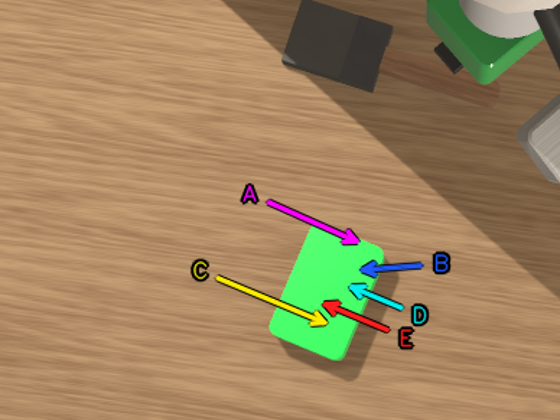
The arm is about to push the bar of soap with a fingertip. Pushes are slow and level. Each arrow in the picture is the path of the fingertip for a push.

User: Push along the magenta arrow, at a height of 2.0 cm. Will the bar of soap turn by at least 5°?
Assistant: Yes

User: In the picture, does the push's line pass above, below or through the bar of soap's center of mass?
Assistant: Above it

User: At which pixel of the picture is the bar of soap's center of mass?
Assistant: (327, 292)

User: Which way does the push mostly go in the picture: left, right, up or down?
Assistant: right
